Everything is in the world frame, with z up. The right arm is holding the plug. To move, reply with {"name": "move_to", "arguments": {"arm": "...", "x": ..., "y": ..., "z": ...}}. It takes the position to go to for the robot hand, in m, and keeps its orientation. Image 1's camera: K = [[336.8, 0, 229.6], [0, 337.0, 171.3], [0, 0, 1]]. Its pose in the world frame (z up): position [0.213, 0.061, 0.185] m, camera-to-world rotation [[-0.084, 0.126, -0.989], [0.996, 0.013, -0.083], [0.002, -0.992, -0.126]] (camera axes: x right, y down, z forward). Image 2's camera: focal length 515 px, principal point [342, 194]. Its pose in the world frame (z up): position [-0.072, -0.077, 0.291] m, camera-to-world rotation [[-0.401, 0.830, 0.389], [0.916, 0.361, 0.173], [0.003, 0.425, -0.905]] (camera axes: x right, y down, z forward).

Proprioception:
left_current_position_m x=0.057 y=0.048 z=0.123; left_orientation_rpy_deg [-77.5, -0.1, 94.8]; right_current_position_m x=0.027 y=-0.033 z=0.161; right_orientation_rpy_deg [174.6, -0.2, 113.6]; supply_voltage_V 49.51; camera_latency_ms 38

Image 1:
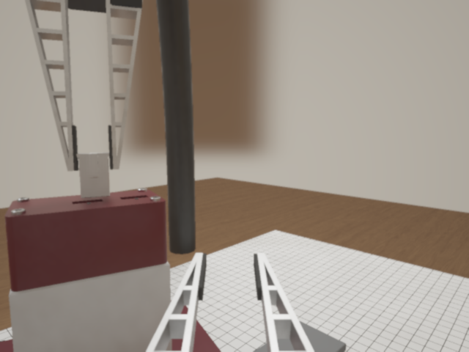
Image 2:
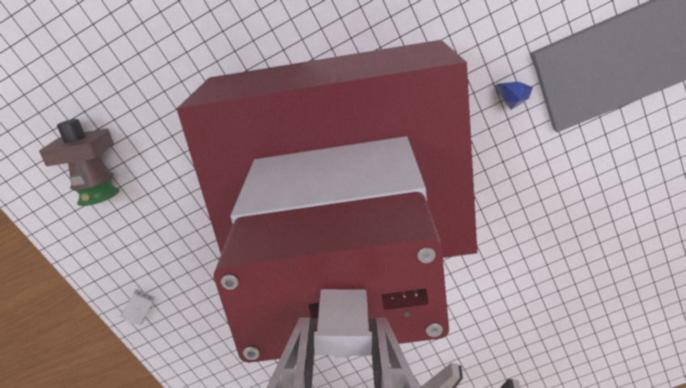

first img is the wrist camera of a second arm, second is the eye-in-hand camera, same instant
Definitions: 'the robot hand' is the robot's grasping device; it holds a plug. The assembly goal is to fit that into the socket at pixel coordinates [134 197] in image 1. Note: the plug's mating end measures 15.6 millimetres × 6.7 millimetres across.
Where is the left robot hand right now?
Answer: x=0.057 y=0.048 z=0.123
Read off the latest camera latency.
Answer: 38 ms
